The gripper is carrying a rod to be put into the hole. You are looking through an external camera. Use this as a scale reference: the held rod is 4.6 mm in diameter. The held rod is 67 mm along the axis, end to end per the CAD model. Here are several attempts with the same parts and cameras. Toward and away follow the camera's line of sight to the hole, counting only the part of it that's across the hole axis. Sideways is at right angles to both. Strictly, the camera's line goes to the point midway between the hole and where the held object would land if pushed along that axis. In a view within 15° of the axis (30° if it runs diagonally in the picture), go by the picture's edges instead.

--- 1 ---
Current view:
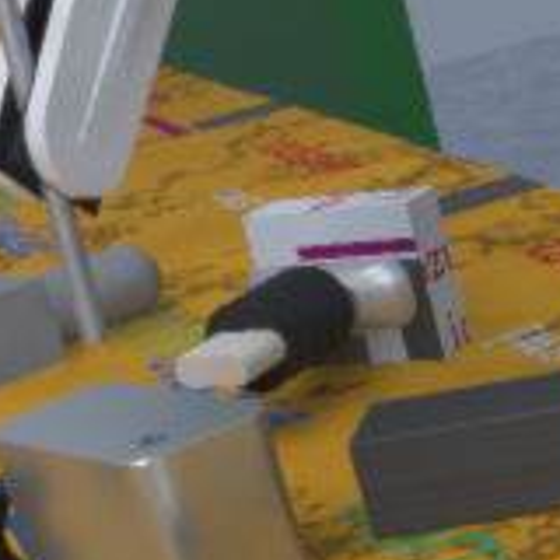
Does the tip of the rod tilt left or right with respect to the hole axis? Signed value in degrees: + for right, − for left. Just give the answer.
-3
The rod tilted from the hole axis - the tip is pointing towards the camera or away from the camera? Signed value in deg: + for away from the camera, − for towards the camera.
-3

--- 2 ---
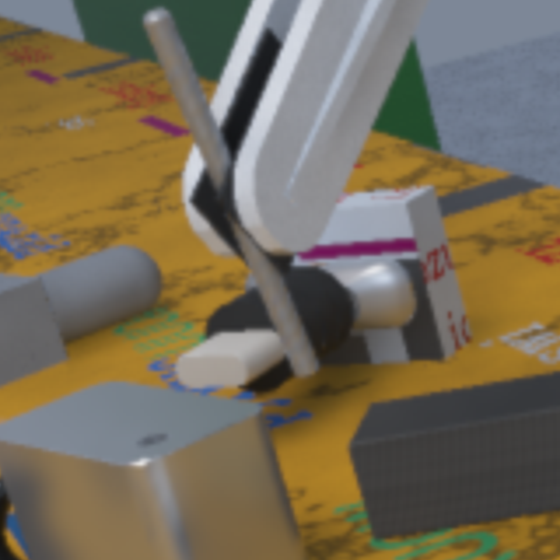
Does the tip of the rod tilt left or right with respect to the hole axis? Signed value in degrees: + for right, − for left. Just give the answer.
7
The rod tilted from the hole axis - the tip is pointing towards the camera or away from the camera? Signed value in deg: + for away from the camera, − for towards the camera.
8

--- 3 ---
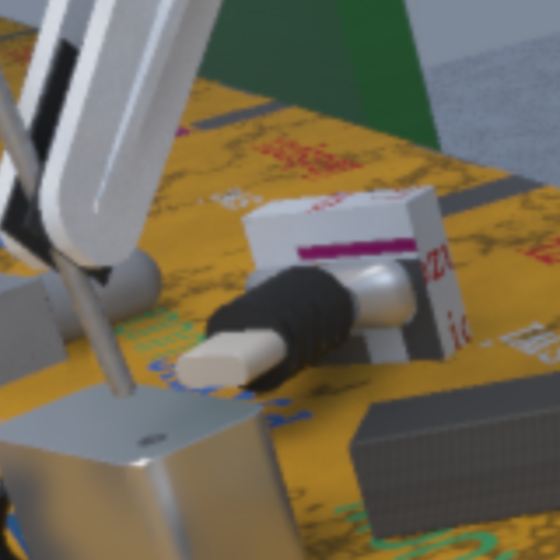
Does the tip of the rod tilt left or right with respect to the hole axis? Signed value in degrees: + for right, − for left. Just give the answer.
5
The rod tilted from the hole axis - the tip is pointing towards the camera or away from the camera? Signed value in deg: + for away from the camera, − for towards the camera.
3

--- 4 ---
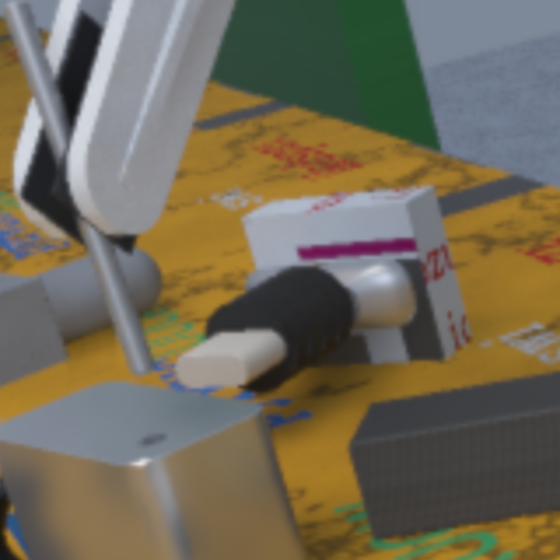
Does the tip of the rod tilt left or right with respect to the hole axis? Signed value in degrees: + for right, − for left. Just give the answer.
1
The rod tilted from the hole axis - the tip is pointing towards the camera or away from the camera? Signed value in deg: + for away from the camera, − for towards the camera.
-9

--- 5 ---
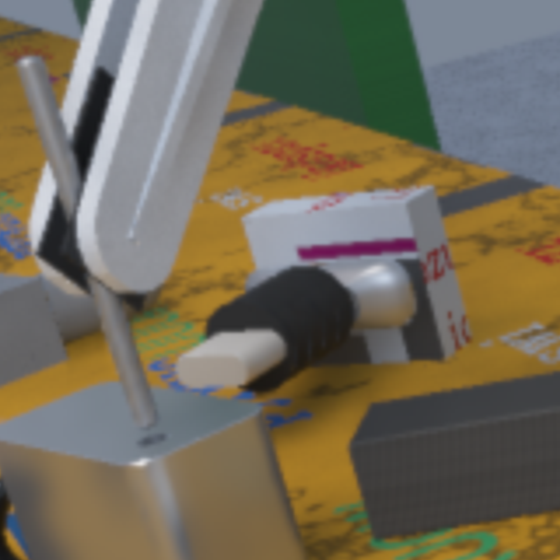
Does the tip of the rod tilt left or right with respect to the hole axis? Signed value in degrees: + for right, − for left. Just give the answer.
0
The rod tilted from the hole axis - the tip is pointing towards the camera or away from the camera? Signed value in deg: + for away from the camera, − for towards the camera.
0

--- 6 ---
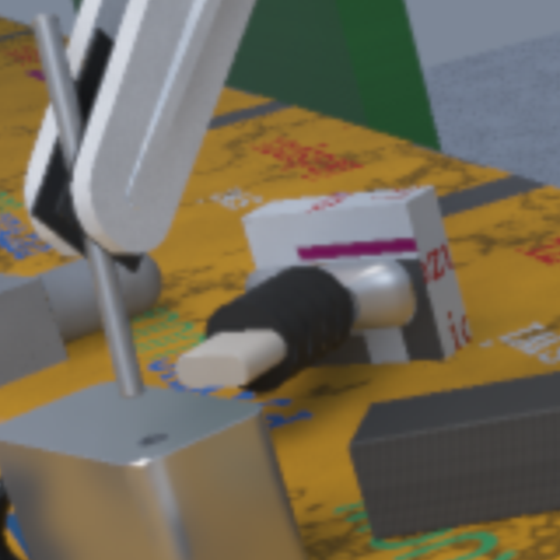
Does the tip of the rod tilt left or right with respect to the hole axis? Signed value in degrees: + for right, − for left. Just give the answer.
-5
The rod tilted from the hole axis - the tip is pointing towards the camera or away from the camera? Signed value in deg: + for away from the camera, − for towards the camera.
-8

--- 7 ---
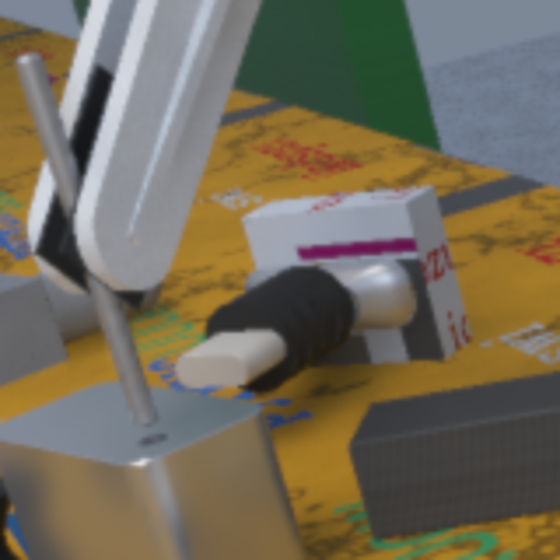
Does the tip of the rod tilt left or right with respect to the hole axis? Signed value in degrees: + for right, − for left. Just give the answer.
0
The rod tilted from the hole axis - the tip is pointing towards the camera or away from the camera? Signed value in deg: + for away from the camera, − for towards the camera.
0

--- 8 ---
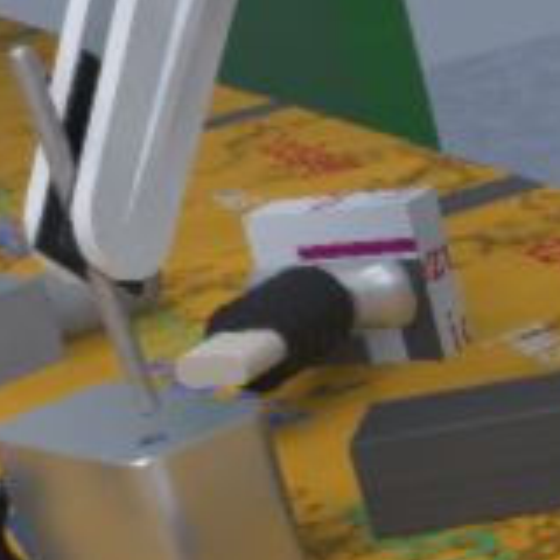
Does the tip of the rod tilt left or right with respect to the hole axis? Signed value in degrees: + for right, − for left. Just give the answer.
2
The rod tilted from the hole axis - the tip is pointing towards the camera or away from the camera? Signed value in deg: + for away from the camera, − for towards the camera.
3
